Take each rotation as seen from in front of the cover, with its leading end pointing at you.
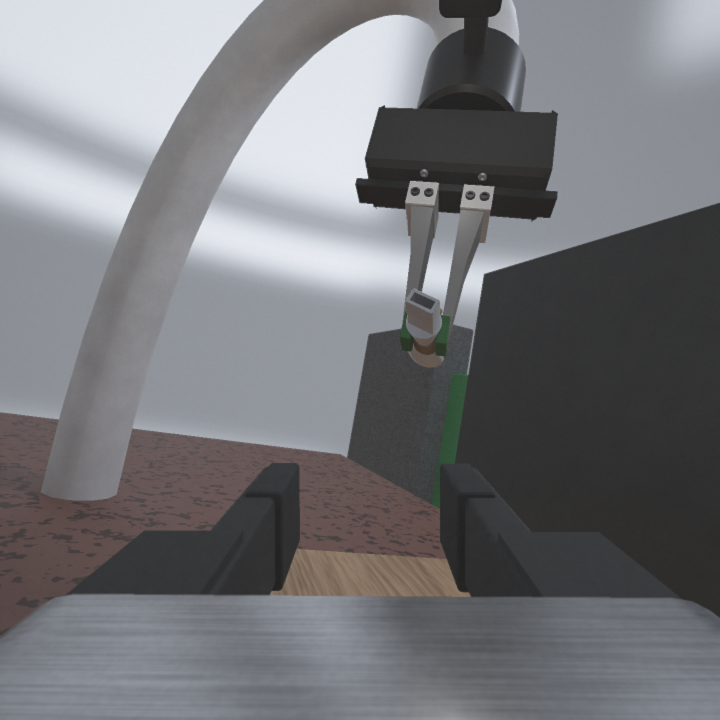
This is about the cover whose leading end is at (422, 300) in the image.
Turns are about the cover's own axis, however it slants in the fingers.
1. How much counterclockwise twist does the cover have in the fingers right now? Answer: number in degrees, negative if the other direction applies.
-19.3
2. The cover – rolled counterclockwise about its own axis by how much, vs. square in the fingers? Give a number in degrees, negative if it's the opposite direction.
-19.3
